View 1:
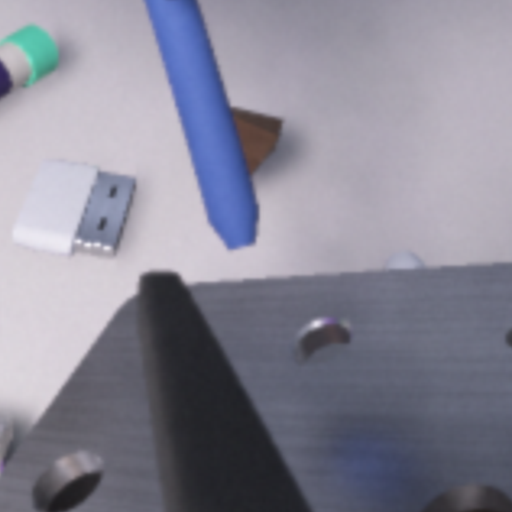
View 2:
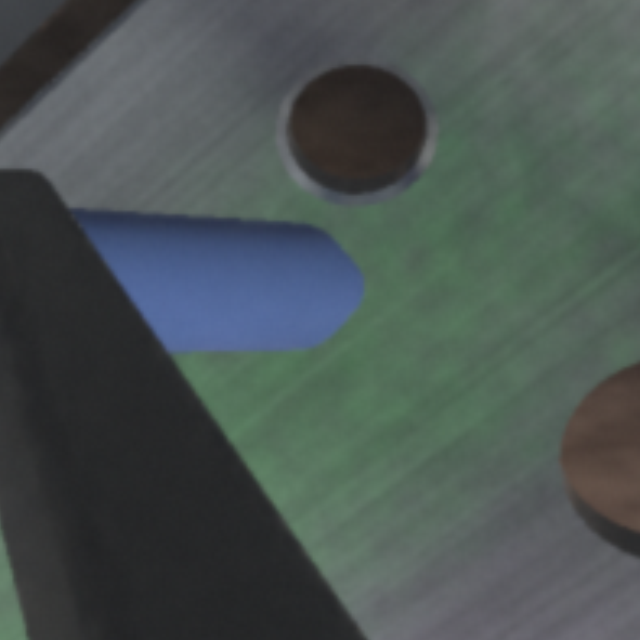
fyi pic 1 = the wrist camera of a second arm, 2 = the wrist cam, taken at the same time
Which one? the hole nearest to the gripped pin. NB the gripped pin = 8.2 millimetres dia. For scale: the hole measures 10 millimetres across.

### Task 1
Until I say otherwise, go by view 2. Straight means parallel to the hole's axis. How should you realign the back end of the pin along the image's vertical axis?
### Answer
Tilt it down
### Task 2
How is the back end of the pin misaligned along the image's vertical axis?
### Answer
Tilted up
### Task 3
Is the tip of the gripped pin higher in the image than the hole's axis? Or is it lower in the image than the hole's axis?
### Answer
Lower
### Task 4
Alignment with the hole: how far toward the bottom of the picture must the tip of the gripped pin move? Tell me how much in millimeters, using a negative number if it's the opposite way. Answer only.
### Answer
-5
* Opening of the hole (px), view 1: x=320, y=340
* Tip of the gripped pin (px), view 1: x=242, y=247
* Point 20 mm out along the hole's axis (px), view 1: x=276, y=246
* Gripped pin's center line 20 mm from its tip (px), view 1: x=207, y=122
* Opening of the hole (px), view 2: x=355, y=132
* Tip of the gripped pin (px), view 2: x=334, y=286
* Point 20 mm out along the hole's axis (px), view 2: x=346, y=206
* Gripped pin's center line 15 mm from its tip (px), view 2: x=203, y=283
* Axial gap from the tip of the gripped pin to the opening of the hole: 23 mm
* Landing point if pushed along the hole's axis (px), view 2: x=345, y=193
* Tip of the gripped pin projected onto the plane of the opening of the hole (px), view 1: x=294, y=353
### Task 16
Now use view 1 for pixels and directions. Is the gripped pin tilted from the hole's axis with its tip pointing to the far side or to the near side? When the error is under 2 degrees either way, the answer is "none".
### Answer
Near side
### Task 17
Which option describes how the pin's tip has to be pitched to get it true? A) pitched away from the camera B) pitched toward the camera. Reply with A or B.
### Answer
A
